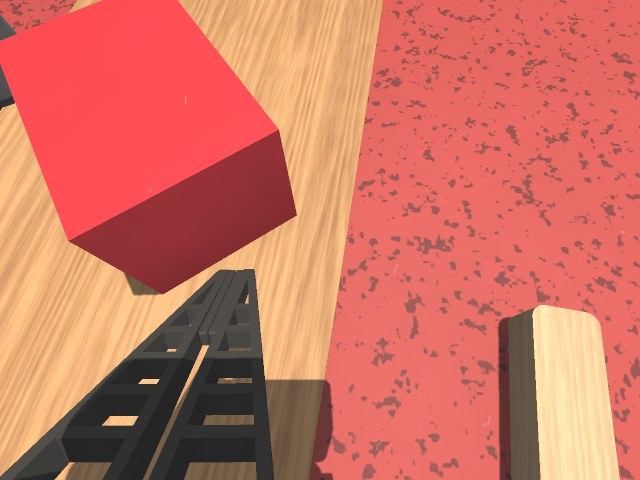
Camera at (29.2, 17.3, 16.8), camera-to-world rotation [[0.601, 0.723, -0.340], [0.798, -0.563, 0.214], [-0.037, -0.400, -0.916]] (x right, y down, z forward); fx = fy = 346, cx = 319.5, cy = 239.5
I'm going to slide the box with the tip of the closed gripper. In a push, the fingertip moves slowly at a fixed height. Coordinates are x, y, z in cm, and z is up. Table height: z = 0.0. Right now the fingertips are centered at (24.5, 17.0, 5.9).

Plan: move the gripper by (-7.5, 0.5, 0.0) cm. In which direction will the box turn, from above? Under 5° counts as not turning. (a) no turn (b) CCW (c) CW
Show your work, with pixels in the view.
The push goes from (237, 275) to (152, 129).
In the view, it goes mostly up.
The center of mass is at (161, 138). Projected to the push's height, it's at (134, 100).
The push's line passes through the center of mass.
Pushing up, through the center of mass, slides it with almost no turn.
Answer: a

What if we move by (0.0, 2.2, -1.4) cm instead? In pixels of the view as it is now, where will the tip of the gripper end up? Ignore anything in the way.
(294, 252)
